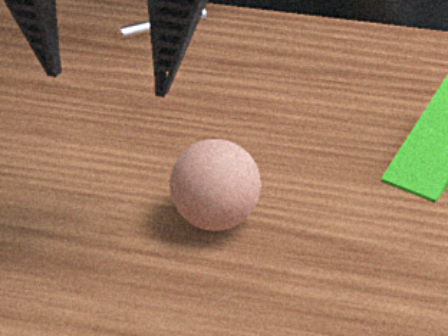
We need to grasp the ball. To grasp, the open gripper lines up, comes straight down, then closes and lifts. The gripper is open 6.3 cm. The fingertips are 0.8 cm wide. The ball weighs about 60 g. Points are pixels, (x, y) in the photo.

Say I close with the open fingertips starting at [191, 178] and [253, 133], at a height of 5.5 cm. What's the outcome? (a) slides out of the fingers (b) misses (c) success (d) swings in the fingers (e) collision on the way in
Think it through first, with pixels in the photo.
Way in: clear.
The fingers overlap it by 0.2 cm from their tips.
They meet a corner or a slope.
That's too steep for friction to hold.
Answer: a
